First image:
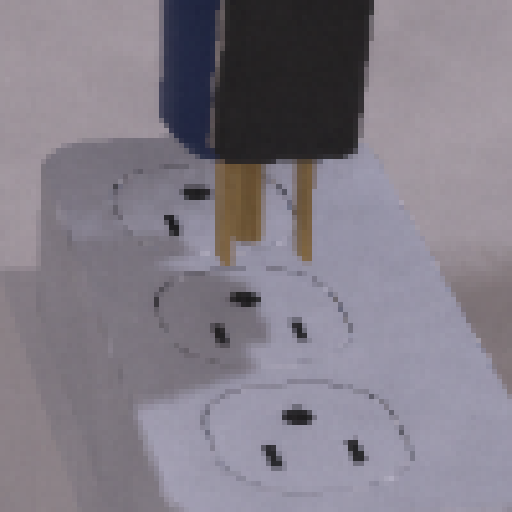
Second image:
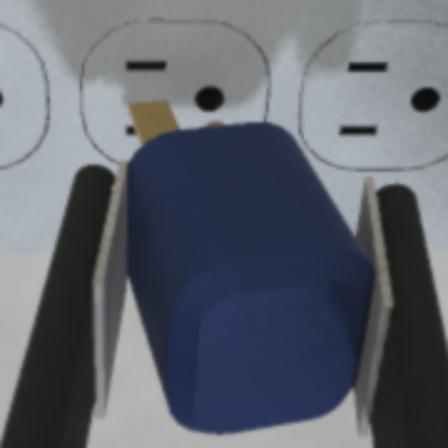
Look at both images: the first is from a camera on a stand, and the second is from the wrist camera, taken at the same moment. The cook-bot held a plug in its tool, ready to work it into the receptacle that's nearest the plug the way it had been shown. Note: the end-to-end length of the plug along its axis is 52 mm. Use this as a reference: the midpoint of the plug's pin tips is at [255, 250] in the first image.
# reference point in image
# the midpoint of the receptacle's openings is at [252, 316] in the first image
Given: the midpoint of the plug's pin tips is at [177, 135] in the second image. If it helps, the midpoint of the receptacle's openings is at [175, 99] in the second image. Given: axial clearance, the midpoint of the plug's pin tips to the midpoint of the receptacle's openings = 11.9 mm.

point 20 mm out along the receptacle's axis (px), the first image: [259, 204]
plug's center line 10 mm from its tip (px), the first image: [256, 189]
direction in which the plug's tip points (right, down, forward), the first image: [-0.02, 0.98, 0.22]
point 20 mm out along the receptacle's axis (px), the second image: [181, 164]
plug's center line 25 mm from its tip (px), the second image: [219, 228]
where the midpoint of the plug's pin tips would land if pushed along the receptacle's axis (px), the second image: [174, 98]
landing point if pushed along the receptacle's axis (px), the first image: [251, 316]
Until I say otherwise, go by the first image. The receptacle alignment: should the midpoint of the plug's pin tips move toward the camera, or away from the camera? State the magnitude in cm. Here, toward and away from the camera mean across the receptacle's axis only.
0.0 cm
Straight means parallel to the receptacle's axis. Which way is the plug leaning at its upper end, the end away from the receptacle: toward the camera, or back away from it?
Back away from it
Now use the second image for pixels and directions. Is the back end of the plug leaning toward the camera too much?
No
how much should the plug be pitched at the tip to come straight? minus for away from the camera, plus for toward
-2°
